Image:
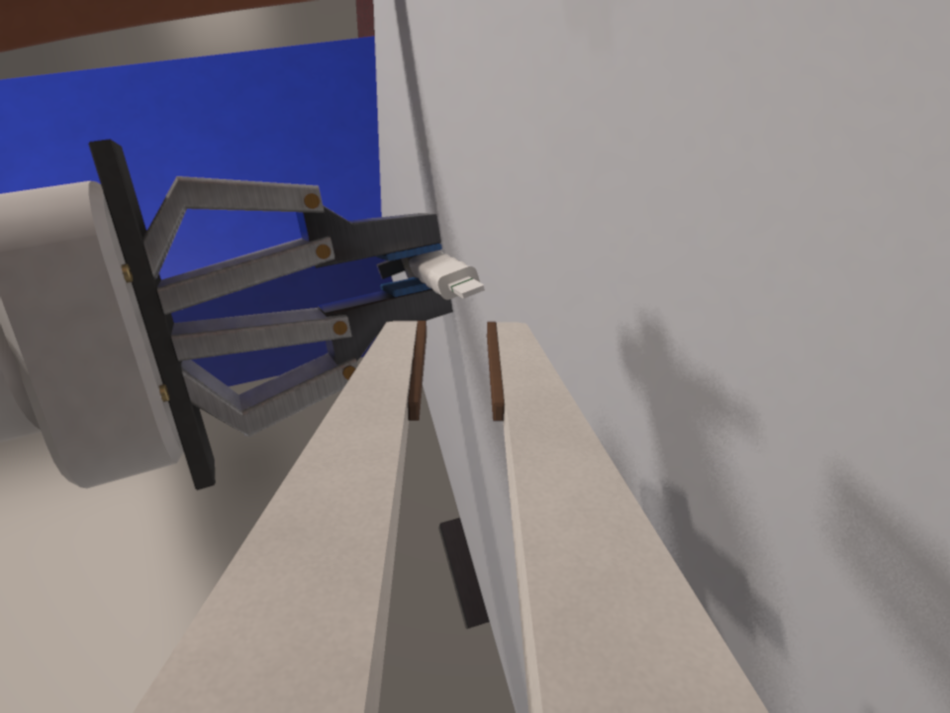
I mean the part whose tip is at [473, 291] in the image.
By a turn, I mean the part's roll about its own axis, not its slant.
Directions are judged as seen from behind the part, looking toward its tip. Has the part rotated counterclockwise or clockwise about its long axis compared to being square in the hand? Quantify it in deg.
Clockwise, 9 degrees
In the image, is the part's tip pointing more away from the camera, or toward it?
Toward
